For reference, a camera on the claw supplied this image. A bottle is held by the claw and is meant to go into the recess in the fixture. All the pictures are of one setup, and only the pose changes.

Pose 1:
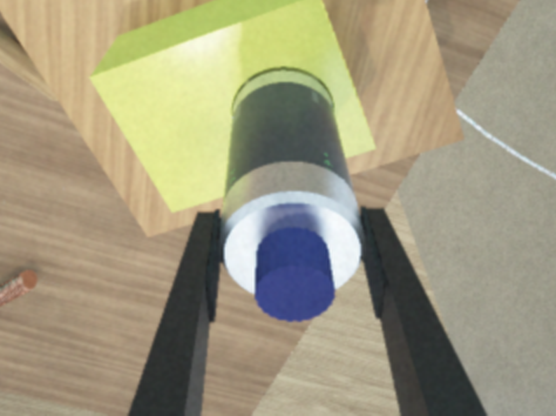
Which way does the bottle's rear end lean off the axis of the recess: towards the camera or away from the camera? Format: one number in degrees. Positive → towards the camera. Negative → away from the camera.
0.0
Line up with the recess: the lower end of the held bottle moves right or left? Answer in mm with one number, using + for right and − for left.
0
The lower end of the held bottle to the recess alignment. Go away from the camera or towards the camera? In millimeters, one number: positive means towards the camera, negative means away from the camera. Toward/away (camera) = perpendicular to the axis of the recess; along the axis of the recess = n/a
0
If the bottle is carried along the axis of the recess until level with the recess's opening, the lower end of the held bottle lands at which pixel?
(282, 111)
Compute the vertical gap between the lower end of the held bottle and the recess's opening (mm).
0 mm

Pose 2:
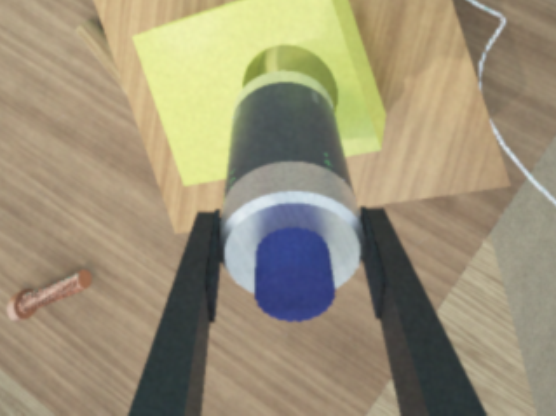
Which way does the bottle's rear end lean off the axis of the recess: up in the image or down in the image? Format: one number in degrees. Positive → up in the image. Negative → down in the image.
-12.7
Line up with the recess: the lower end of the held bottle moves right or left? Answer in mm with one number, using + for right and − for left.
0
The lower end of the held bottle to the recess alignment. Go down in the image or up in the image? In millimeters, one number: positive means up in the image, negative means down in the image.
+5
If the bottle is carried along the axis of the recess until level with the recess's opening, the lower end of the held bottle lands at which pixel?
(288, 103)
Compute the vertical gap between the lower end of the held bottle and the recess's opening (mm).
10 mm
